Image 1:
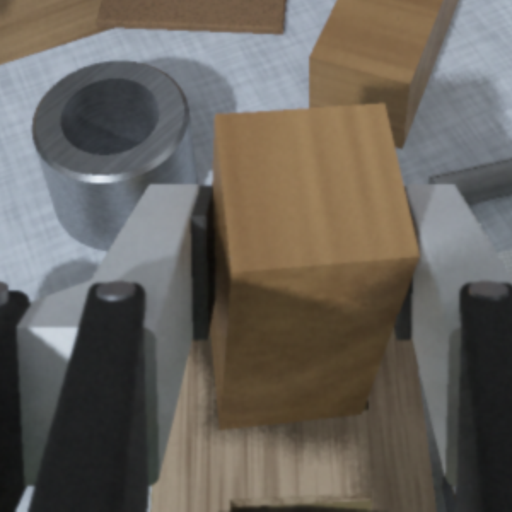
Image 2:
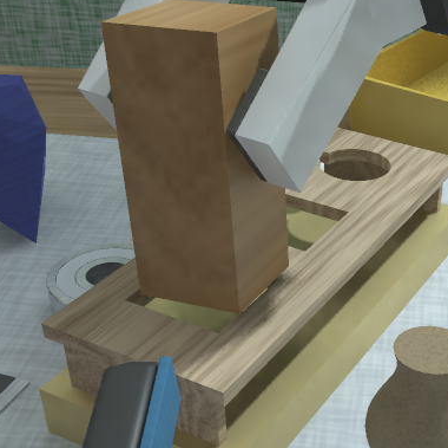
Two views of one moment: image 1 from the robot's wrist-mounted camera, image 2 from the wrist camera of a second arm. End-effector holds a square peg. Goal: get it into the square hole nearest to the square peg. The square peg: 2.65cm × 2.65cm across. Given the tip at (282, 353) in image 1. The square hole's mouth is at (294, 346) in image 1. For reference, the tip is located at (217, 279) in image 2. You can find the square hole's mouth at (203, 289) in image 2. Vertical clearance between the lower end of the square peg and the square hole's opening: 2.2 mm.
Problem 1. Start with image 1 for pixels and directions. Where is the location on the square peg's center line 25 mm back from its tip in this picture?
(292, 295)

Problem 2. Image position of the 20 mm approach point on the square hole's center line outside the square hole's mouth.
(293, 294)

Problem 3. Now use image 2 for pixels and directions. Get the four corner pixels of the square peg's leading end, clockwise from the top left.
(140, 294), (197, 249), (288, 266), (239, 314)

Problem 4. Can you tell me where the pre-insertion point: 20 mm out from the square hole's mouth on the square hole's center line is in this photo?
(198, 217)

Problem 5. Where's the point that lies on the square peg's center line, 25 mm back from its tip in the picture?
(207, 183)

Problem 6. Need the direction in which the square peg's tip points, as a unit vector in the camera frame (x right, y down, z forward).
[-0.01, 0.86, 0.52]

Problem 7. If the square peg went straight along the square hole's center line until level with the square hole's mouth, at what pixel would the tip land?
(217, 287)

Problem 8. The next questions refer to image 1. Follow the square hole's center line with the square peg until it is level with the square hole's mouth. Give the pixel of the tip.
(282, 358)

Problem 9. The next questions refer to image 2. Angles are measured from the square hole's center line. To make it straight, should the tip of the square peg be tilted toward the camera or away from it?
The tip should be tilted 6° away from the camera.

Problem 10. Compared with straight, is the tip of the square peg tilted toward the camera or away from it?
The tip is tilted 6° toward the camera.

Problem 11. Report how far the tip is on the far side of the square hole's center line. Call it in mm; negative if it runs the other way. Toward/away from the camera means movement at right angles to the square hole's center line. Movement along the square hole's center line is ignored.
0.6

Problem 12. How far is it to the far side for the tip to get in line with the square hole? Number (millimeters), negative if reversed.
-0.6

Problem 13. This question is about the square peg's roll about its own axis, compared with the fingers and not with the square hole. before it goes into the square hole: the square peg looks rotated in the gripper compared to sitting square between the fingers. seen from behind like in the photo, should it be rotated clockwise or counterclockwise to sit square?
clockwise

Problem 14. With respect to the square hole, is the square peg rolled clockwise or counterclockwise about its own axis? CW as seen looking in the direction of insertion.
counterclockwise

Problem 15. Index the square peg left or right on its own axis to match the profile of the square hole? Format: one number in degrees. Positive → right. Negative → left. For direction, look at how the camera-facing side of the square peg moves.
-5

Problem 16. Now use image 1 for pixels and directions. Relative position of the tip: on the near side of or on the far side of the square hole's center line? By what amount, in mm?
2.5 mm to the near side

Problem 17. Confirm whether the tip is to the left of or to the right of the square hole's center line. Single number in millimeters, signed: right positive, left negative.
-2.3

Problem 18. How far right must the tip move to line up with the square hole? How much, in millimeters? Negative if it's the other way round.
2.3
